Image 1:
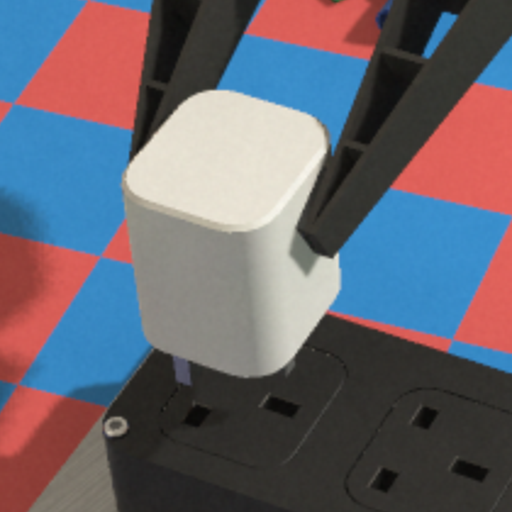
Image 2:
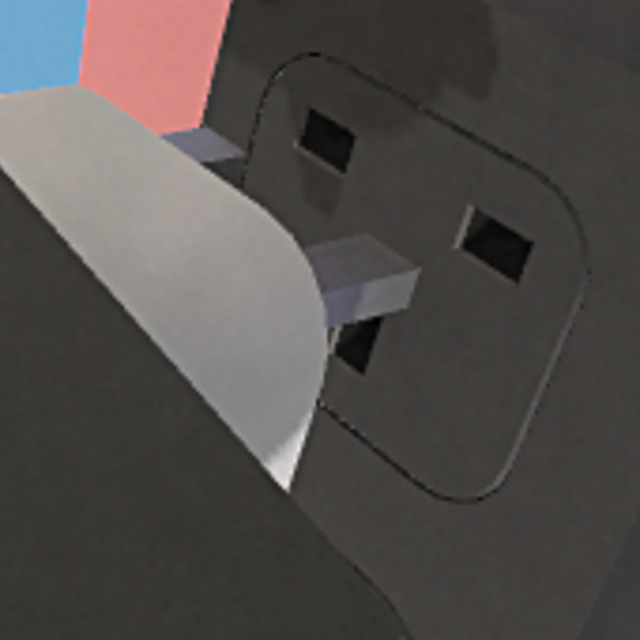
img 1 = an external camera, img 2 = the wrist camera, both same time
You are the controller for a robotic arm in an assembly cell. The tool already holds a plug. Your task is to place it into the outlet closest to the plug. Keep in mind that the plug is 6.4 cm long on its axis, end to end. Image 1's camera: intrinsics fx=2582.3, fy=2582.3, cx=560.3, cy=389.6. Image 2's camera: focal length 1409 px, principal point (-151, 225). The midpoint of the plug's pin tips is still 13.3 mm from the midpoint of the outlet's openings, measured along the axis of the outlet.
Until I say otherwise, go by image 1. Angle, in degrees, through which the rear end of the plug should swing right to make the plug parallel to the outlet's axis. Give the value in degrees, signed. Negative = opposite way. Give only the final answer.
0
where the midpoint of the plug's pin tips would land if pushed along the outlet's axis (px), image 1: (252, 396)
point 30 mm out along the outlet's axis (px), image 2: (142, 328)
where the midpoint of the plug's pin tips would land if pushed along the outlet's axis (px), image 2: (376, 270)
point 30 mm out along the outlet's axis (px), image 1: (243, 308)
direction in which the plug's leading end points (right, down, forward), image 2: [0.88, -0.16, 0.44]
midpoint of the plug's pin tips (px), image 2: (278, 294)
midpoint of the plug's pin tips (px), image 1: (248, 357)

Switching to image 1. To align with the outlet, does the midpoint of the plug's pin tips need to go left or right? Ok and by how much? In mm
0 mm
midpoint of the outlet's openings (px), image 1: (253, 396)
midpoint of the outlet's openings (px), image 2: (376, 272)
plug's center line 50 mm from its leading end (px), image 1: (231, 202)
